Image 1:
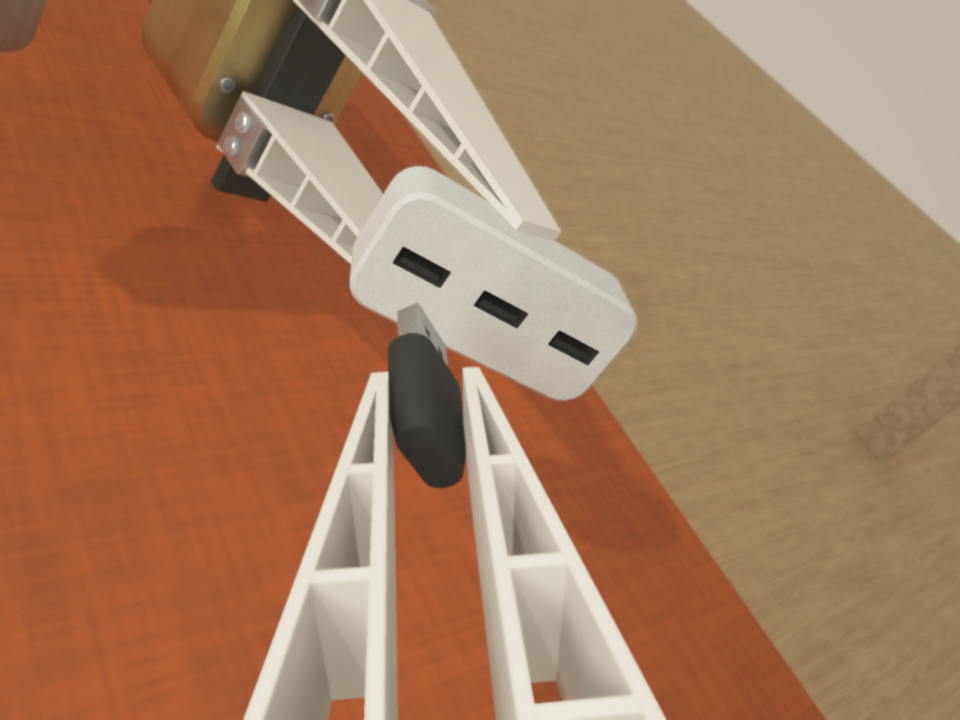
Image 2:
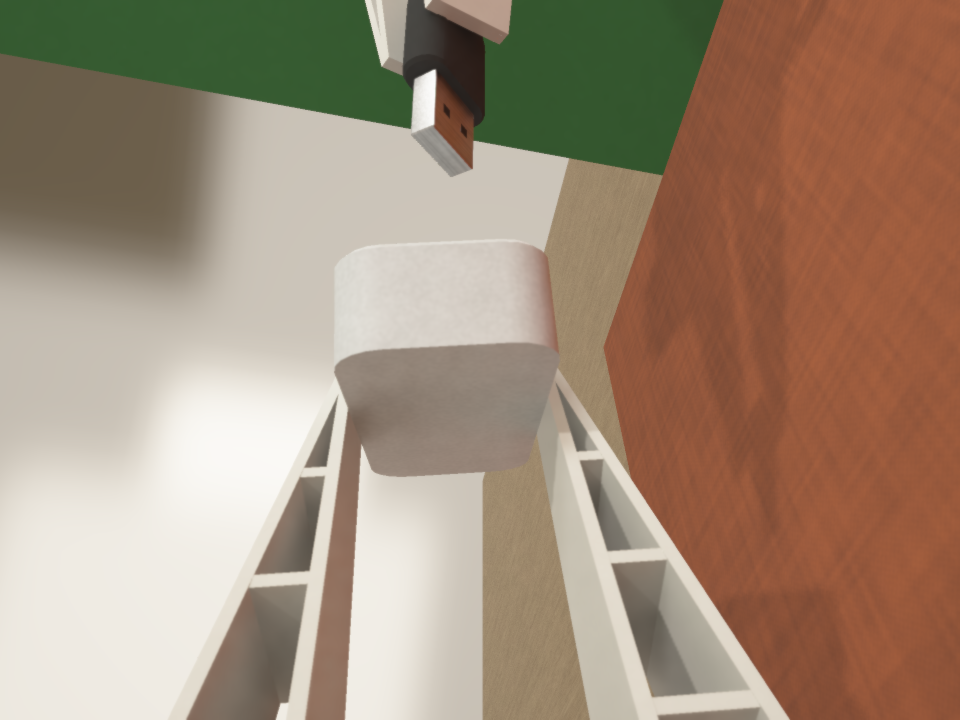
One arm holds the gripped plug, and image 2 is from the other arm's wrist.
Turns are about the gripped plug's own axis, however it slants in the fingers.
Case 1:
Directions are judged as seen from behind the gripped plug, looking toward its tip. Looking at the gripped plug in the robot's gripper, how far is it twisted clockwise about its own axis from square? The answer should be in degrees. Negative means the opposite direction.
-25
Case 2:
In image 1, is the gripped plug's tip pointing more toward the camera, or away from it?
away
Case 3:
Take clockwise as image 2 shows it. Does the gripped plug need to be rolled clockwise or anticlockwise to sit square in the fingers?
anticlockwise
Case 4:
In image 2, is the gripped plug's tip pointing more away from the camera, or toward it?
toward
